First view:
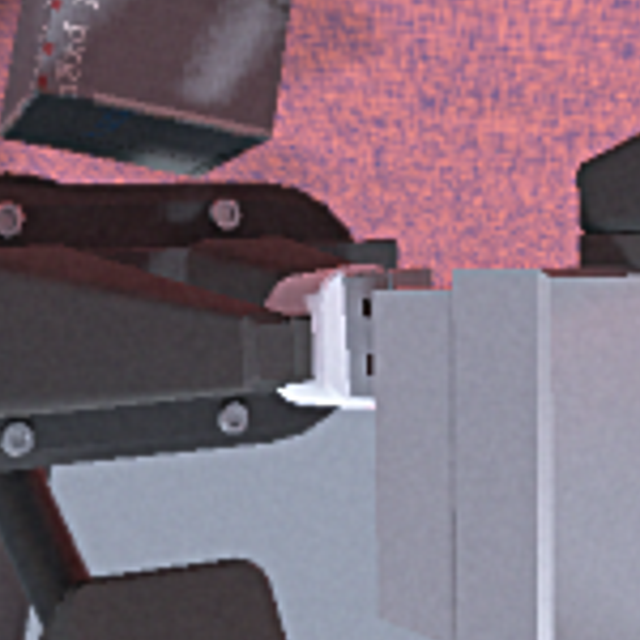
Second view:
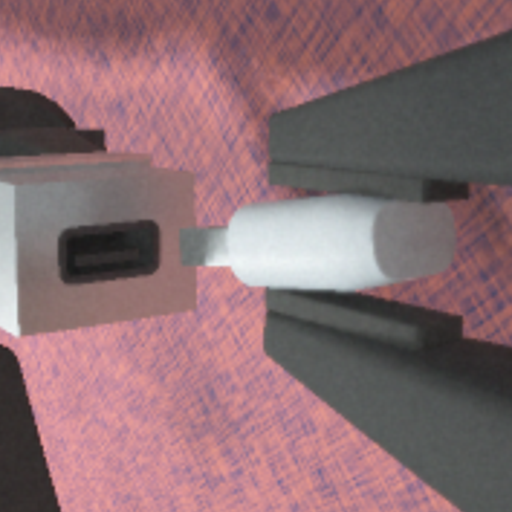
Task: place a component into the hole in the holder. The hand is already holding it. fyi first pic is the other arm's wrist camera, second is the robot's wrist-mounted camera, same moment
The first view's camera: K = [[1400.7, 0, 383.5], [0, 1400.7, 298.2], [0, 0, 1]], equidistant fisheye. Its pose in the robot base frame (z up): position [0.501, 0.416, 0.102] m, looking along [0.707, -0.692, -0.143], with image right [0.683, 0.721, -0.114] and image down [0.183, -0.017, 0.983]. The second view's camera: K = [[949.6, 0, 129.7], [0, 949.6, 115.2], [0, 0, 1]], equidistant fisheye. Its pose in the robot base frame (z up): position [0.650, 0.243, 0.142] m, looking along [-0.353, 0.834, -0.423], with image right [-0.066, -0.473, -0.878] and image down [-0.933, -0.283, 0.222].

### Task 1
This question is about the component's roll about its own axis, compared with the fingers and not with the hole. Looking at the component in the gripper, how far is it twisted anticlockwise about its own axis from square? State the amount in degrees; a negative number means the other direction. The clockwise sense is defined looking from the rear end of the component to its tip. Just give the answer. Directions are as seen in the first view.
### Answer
0
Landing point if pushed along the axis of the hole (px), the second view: (169, 231)
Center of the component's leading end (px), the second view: (221, 243)
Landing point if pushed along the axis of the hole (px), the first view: (490, 337)
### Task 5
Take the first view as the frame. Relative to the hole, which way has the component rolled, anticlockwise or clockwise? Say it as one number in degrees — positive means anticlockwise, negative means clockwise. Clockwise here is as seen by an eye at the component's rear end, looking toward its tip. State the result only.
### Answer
-2
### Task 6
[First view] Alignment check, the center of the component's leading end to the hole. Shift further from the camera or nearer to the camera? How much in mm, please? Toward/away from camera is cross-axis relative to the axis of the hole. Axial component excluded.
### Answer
Nearer, 0.4 mm
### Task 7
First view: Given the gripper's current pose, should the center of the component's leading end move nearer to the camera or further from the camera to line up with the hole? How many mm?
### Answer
Nearer, 0.4 mm
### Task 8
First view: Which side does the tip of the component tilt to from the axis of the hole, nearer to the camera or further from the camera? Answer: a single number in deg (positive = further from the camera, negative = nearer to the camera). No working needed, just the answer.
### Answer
-9
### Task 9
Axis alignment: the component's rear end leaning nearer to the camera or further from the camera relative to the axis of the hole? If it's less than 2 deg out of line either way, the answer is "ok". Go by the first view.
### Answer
Further
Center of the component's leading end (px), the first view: (415, 333)
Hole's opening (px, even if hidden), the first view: (473, 446)
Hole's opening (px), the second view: (110, 252)
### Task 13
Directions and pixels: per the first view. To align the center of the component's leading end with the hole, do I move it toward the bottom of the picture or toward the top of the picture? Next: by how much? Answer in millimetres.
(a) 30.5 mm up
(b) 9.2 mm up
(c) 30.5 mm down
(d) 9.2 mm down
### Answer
d
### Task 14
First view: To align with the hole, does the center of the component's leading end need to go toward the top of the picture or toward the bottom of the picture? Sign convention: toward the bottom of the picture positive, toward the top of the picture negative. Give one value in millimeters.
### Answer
+9.2
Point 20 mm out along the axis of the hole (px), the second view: (198, 277)
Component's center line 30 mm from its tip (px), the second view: (384, 239)
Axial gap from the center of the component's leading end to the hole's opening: 11.7 mm
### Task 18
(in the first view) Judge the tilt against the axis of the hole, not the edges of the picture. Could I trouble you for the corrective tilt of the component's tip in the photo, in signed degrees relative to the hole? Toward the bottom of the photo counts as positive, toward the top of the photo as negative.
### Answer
+2°
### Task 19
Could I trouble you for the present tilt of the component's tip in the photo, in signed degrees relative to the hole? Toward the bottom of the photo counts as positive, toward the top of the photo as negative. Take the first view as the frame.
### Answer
-2°
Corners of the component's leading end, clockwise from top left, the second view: (177, 228), (259, 222), (262, 257), (180, 265)
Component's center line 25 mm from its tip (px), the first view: (321, 338)
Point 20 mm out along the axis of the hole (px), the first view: (354, 426)
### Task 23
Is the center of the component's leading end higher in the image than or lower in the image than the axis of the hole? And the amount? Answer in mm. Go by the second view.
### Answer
Higher, 4.6 mm
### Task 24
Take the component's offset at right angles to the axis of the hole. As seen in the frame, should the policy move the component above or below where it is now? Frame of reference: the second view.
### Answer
Below
